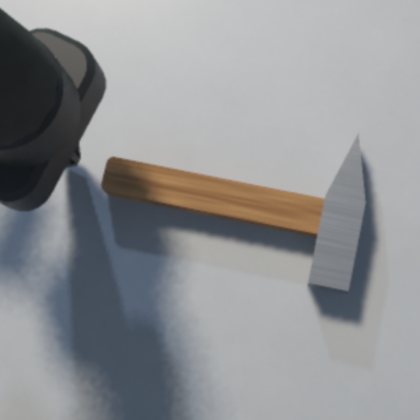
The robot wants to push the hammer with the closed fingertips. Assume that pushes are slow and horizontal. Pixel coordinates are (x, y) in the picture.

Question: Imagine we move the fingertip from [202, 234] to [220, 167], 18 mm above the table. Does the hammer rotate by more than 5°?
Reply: Yes
